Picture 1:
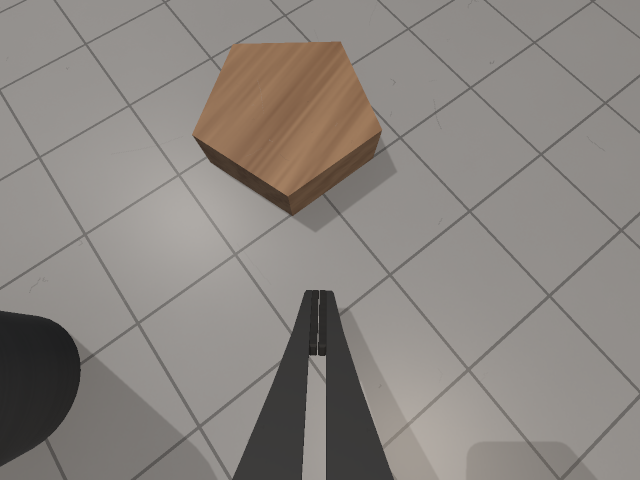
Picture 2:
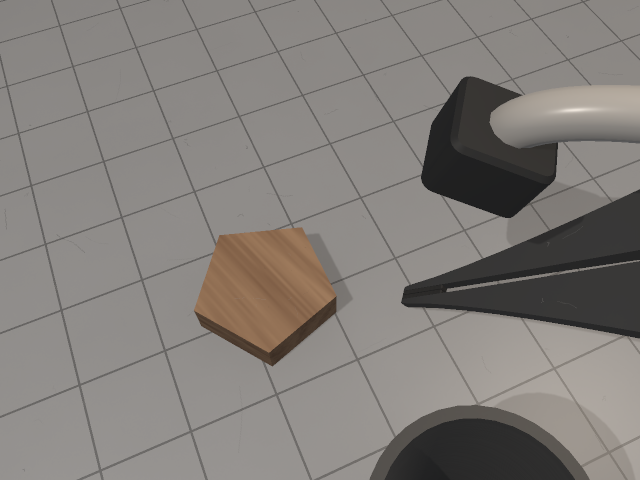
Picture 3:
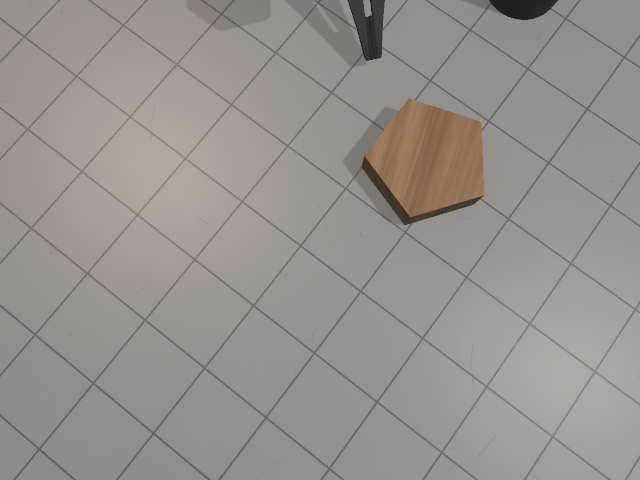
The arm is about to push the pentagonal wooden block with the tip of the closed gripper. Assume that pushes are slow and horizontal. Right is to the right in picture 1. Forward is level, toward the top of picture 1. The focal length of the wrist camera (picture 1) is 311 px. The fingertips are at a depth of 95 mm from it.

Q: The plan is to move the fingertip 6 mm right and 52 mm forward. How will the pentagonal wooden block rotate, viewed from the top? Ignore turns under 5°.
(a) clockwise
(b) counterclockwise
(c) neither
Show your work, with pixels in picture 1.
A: The push goes from (319, 294) to (335, 145).
In picture 1, it goes mostly up.
The center of mass is at (289, 122).
The push's line passes right of the center of mass.
Pushing up, right of the center of mass, turns it counterclockwise.
Answer: b

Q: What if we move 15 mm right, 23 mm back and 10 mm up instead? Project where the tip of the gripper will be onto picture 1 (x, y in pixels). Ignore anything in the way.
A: (378, 380)

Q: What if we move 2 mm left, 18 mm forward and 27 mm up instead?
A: (312, 207)
